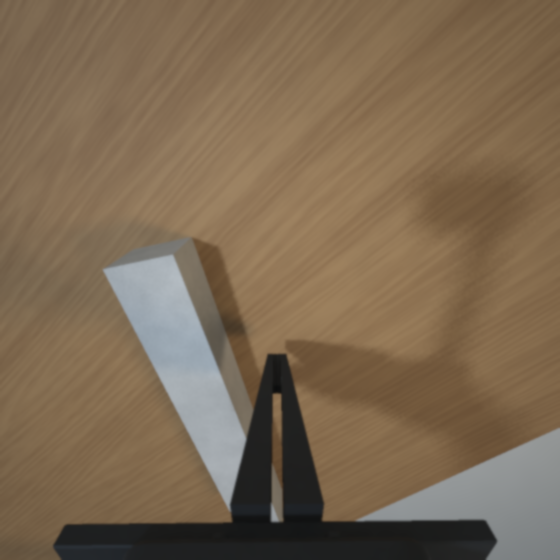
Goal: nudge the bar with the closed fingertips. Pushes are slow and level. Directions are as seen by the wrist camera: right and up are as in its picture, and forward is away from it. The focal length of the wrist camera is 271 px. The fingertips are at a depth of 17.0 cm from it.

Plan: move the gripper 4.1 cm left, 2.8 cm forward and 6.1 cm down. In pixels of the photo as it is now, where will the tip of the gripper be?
[221, 430]

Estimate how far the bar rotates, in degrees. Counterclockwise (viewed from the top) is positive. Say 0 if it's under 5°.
0
